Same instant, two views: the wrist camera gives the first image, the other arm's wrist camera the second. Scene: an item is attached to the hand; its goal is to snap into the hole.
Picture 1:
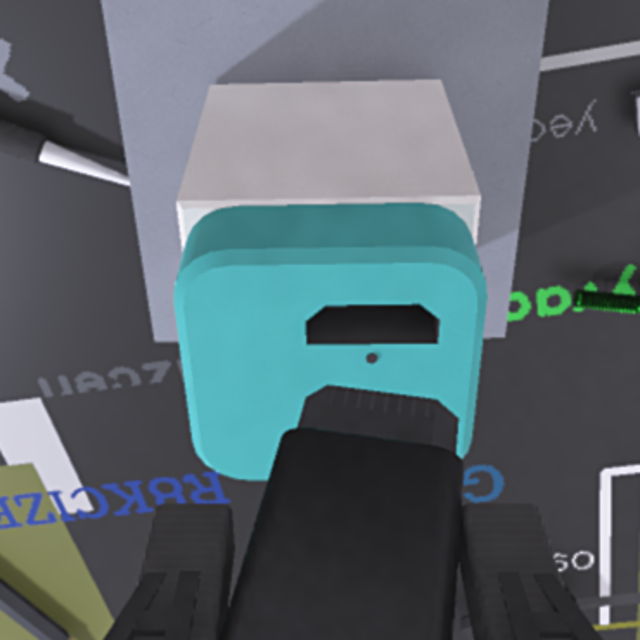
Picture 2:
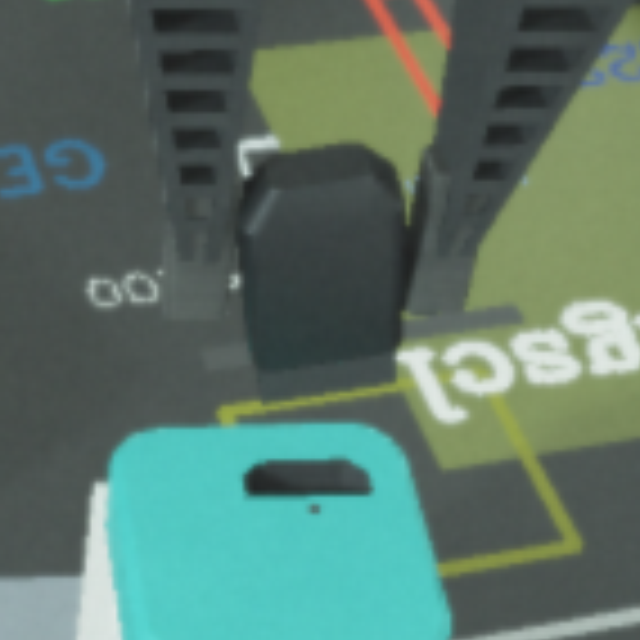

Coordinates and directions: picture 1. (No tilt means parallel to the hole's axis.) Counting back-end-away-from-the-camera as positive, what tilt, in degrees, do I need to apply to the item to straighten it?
-2 degrees

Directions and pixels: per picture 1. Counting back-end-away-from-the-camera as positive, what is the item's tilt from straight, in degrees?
2 degrees

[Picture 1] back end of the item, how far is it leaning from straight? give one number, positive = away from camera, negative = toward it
+2°

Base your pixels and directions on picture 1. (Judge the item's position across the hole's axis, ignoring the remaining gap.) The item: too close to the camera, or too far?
Too close

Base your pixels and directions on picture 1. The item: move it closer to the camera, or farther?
Farther

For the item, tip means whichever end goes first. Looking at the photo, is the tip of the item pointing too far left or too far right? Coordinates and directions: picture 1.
It's pointing too far right.

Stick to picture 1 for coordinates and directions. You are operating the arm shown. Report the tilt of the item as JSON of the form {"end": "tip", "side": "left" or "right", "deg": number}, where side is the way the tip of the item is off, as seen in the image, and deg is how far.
{"end": "tip", "side": "right", "deg": 12}

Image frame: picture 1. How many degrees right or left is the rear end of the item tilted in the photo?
12° left.
